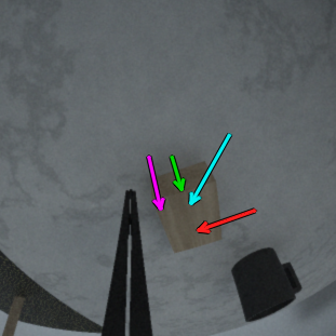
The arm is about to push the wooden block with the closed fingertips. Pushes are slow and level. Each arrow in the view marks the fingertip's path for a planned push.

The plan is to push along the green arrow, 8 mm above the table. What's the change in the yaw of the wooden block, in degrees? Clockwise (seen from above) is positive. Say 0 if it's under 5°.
0
